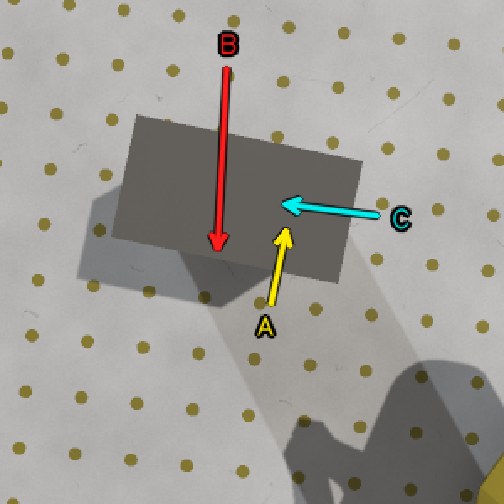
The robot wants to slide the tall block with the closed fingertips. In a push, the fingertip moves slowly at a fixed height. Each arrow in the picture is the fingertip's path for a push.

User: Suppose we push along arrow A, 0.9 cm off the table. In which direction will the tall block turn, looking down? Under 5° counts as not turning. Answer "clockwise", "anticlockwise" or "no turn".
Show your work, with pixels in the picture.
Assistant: The push goes from (271, 303) to (286, 231).
In the picture, it goes mostly up.
The center of mass is at (240, 201).
The push's line passes right of the center of mass.
Pushing up, right of the center of mass, turns it counterclockwise.
Answer: anticlockwise
